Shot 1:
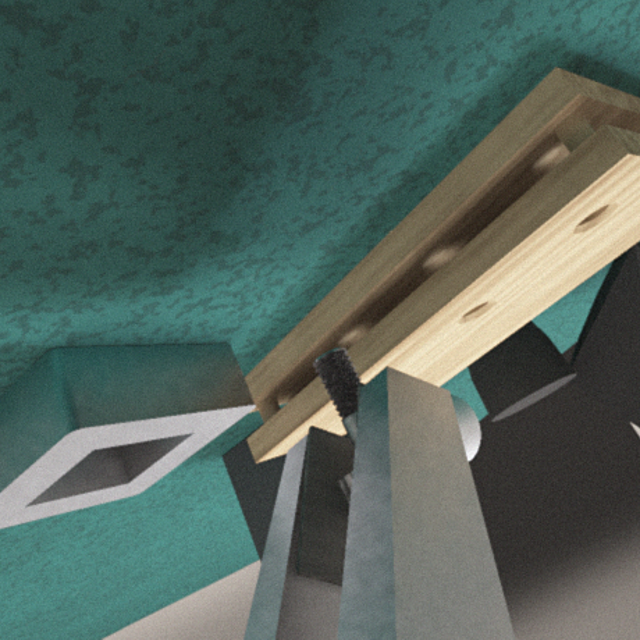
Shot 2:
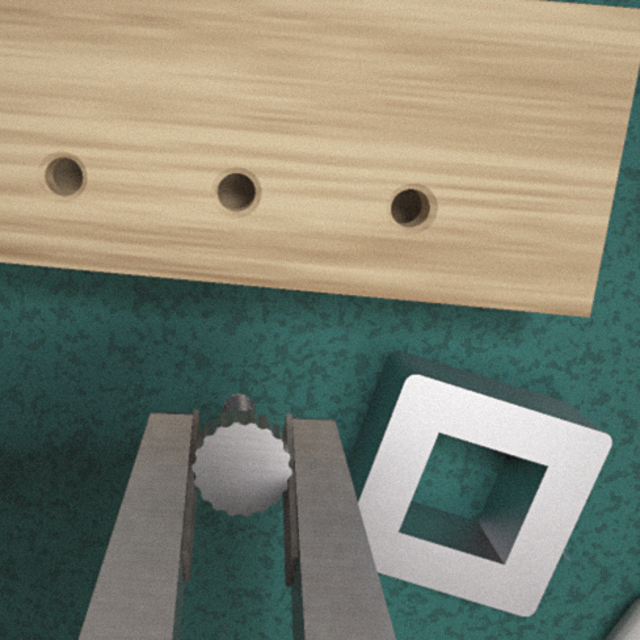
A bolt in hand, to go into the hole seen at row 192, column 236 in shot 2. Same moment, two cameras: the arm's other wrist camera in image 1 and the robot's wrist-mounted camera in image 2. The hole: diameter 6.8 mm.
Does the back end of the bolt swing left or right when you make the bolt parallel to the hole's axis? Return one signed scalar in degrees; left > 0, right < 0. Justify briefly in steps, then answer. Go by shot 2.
Tip at (239, 408)
20 mm back along its center line: (241, 460)
If it were straight, that would be at (238, 466)
The difference has a component of 2.7 px right
At about 6.71 px/mm, that's 2.7 / 6.71 = 0.4 mm
Its back end leans asin(0.4 / 20) = 1° that way, so its tip points left
Answer: 1
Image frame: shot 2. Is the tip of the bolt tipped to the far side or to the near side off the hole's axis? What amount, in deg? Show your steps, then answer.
Tip at (239, 408)
20 mm back along its center line: (241, 460)
If it were straight, that would be at (238, 466)
The difference has a component of 5.7 px to the near side
At about 6.21 px/mm, that's 5.7 / 6.21 = 0.9 mm
Its back end leans asin(0.9 / 20) = 3° that way, so its tip points to the far side
Answer: Far side, 3°
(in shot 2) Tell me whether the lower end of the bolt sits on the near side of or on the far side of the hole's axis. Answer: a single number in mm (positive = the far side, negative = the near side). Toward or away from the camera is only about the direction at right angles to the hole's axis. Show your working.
Shot 2: tip at (239, 408), hole at (236, 192)
Shot 1: tip at (328, 355), hole at (477, 312)
Let g be the gap along the axis, d the offset away from shot 2's camera, and s the offset to the right in shot 2
s ≈ 1.2 mm
In shot 2 it looks 38.9 mm out along the axis: 0.08 g + 0.99 d - 0.07 s = 38.9
In shot 1 it looks -5.7 mm out along the axis: 0.97 g - 0.18 d + 0.13 s = -5.7
Solving: g = 1.3 mm, d = 39.3 mm
Answer: 39.3
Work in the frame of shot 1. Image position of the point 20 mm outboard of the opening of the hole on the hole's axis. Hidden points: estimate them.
(533, 403)
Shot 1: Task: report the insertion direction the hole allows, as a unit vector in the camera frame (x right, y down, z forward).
[-0.43, -0.79, 0.44]
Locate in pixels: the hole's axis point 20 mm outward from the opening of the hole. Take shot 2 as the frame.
(235, 204)
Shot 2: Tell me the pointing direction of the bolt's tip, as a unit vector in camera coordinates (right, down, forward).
[0.01, -0.12, 0.99]
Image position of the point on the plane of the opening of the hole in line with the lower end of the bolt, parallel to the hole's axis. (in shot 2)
(239, 405)
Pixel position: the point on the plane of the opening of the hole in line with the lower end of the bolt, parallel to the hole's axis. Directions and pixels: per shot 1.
(325, 348)
